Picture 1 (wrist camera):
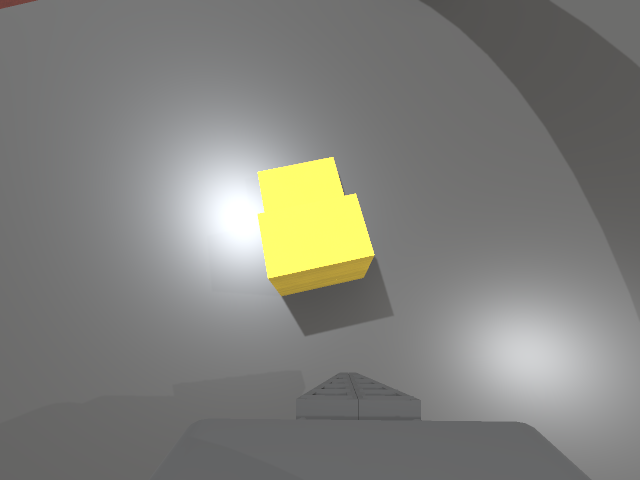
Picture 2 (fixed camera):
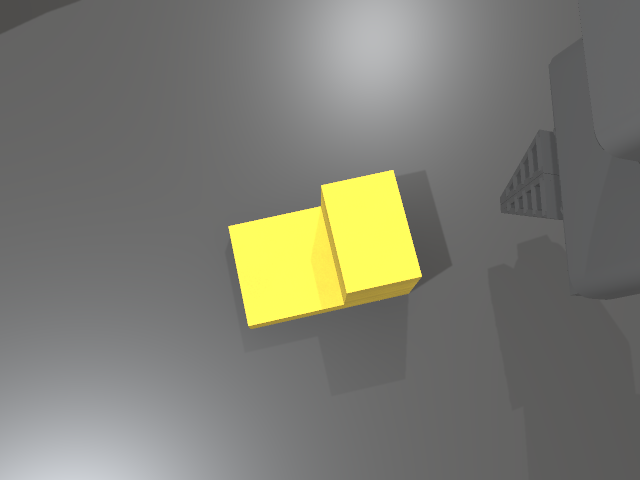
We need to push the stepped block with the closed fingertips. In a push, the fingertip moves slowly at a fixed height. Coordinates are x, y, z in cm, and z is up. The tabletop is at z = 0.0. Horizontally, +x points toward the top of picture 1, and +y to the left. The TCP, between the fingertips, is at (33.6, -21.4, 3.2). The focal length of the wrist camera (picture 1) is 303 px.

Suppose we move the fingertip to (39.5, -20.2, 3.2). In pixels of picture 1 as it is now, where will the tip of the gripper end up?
(320, 260)

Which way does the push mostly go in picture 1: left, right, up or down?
up

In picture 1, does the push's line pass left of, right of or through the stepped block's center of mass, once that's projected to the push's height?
Through it

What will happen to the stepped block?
It slides along with almost no turn.

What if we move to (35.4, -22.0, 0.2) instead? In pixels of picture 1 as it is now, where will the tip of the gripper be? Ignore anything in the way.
(352, 343)
